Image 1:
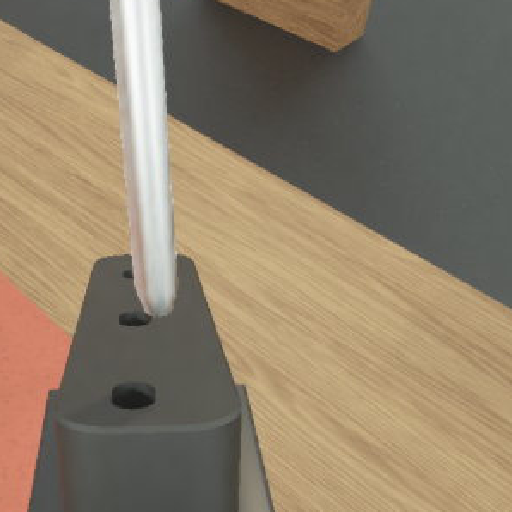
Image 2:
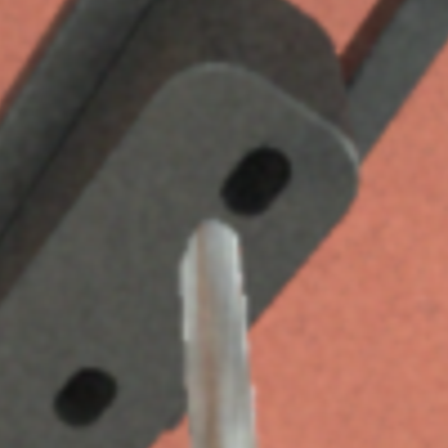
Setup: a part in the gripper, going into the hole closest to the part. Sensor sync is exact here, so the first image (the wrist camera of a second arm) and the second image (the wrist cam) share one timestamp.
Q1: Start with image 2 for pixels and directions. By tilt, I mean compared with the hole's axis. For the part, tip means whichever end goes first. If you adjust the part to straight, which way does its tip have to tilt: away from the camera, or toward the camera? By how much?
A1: Away from the camera, 4 degrees
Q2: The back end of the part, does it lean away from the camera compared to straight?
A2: Yes
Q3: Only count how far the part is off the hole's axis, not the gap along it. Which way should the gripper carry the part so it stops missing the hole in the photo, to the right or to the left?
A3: It should carry it to the right.
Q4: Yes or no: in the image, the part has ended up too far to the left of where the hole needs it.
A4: Yes
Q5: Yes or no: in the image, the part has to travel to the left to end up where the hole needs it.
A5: No
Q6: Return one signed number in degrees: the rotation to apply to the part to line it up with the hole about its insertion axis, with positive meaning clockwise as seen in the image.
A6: 18
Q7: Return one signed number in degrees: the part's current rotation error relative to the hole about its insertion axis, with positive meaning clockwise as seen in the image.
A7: -18
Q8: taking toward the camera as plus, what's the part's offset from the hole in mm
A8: -1.0 mm
